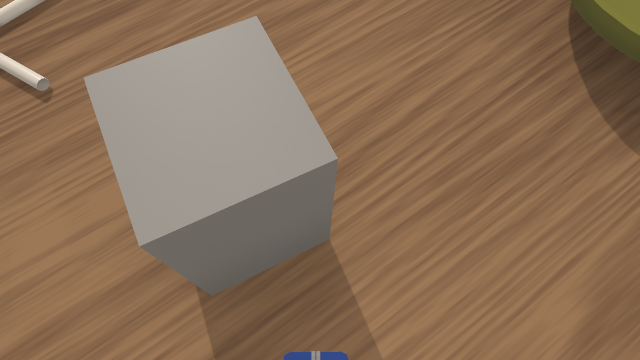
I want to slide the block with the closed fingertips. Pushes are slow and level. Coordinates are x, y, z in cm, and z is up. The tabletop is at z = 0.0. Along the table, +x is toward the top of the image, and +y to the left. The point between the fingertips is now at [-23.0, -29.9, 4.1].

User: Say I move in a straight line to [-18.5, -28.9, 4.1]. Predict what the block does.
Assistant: It slides, and turns counterclockwise by about 15° (seen from above).
